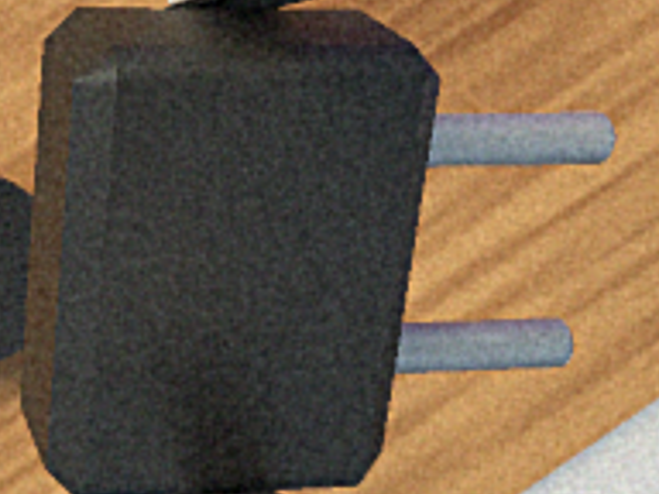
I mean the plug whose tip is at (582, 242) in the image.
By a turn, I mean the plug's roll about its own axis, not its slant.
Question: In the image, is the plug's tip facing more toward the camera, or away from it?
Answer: away
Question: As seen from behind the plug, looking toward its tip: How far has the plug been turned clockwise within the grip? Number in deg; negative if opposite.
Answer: +20
